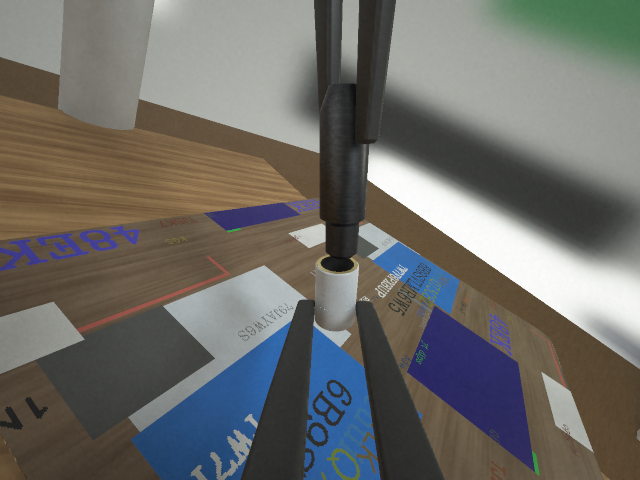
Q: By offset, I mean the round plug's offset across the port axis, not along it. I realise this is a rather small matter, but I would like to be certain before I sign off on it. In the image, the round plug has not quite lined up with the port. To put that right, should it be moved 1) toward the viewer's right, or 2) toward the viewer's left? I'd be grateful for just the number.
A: 2
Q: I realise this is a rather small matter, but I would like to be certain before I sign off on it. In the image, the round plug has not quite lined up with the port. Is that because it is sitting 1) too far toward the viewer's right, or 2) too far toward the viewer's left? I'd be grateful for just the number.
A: 1
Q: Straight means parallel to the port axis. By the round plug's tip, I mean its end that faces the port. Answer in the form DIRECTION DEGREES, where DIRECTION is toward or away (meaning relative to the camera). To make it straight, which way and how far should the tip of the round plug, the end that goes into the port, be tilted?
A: away 3
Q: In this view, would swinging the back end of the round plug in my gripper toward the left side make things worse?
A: Yes
